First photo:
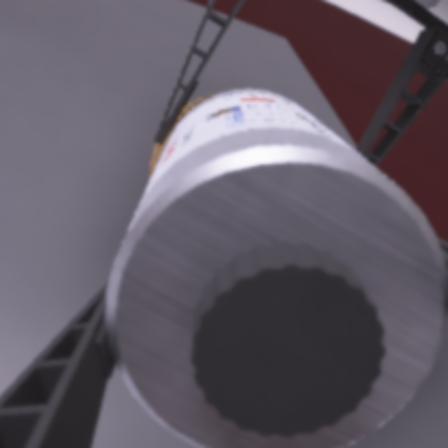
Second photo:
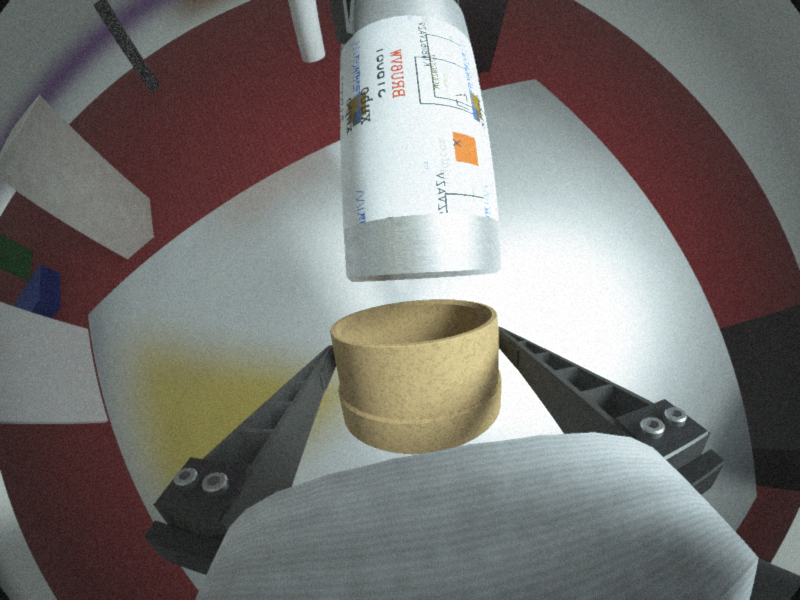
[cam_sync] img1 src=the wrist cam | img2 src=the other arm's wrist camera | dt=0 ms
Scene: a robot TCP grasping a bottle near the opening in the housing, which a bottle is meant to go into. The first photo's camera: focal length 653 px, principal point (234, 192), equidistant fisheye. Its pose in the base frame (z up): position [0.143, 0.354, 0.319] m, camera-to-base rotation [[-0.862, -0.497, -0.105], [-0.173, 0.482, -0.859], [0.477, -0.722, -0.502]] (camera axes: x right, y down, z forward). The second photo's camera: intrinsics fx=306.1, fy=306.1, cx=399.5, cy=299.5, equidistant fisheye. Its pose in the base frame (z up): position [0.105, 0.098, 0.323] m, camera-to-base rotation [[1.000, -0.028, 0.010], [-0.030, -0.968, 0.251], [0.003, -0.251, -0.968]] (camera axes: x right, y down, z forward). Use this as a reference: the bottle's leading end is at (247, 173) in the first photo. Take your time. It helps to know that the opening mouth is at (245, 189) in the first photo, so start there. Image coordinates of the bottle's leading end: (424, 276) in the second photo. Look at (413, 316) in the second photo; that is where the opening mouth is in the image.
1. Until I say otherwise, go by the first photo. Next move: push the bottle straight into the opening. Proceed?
Not yet. Swing the bottle's back end 5.4° to the right and 3.8° toward the top of the picture, pivoting on its leading end. Shift the bottle 1.8 mm to the right and 9.0 mm toward the bottom of the picture. Then push it straight in.
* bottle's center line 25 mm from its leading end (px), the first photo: (250, 188)
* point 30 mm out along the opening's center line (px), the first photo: (256, 202)
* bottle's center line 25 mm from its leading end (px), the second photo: (420, 217)
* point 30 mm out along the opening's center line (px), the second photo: (406, 249)
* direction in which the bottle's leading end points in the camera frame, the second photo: [0.06, 0.99, 0.09]
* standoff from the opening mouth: 18.3 mm
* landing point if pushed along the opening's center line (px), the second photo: (428, 319)
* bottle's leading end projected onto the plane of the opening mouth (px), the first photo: (241, 167)
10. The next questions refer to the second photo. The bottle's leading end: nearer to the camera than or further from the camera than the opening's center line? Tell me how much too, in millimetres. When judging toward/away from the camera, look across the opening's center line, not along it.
6.5 mm nearer
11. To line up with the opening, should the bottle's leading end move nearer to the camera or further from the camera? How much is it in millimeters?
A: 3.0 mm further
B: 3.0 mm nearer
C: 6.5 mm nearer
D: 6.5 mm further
D
